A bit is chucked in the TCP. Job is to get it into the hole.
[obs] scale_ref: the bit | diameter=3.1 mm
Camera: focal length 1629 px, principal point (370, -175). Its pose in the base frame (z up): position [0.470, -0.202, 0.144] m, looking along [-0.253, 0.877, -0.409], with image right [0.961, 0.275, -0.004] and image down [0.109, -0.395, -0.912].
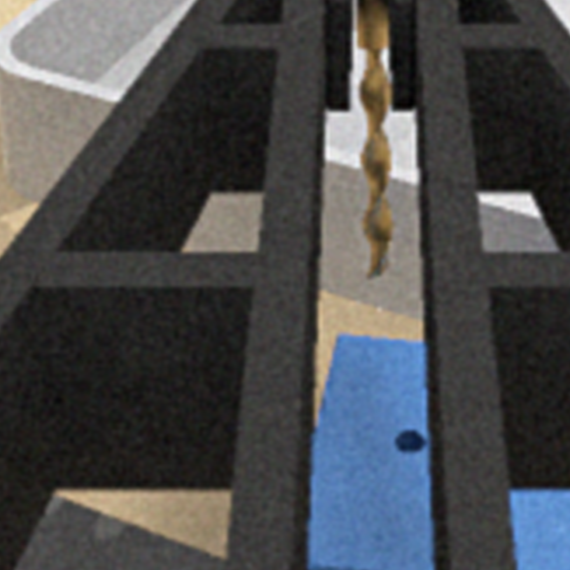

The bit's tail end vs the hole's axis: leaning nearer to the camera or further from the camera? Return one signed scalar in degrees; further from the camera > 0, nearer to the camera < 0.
0

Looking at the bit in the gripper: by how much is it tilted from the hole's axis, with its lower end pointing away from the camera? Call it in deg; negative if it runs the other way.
0

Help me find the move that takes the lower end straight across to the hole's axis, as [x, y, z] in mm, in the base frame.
[3.3, 0.7, 0.0]

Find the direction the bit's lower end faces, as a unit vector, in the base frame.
[0.02, 0.01, -1.00]

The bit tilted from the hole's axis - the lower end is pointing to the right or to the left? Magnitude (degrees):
Right, 1°

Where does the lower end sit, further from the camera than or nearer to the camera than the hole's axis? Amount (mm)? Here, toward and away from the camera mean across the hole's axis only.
0 mm
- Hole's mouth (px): (410, 441)
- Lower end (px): (378, 270)
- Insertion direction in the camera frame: [0.00, 0.91, 0.41]
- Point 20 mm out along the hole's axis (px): (411, 292)
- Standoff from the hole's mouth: 23 mm
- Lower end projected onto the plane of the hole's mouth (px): (379, 439)
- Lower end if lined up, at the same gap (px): (411, 271)
